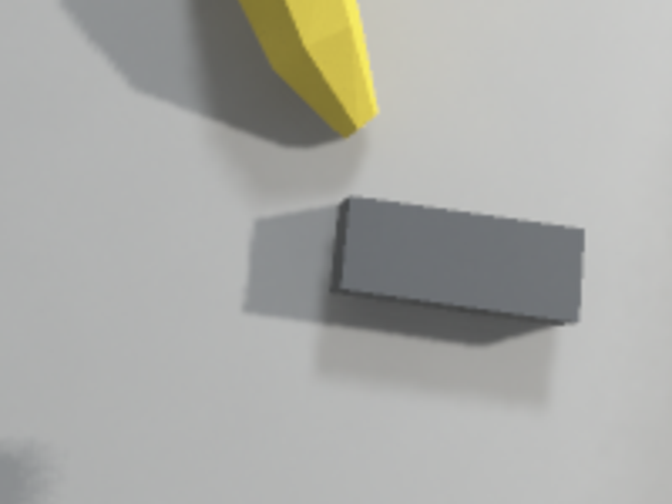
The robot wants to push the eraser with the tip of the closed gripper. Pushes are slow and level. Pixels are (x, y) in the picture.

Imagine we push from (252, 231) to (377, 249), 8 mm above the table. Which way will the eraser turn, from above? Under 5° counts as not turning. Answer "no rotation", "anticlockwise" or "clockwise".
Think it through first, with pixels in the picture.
In the picture, it goes mostly right.
The center of mass is at (455, 261).
The push's line passes through the center of mass.
Pushing right, through the center of mass, slides it with almost no turn.
Answer: no rotation
